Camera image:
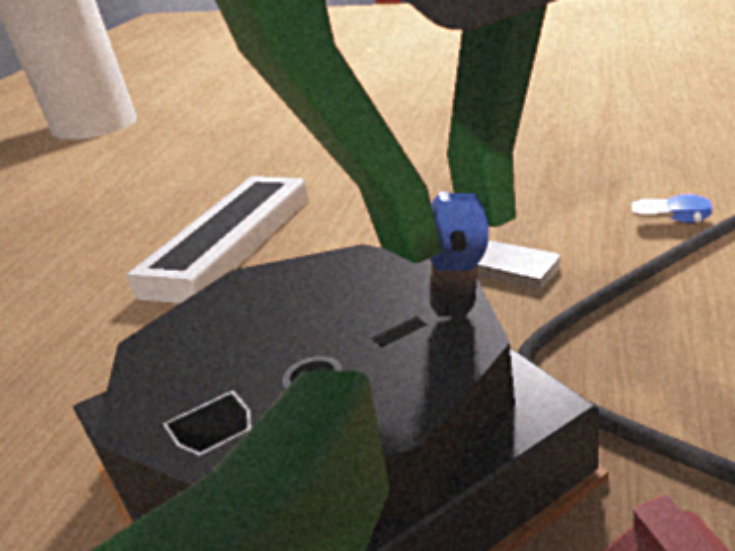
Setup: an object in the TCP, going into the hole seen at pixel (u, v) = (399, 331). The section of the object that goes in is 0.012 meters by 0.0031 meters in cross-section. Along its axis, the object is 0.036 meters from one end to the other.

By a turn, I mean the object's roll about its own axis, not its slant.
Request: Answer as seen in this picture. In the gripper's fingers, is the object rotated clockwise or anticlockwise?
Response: Clockwise
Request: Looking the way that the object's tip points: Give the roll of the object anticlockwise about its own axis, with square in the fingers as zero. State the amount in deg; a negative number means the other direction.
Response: -31.7
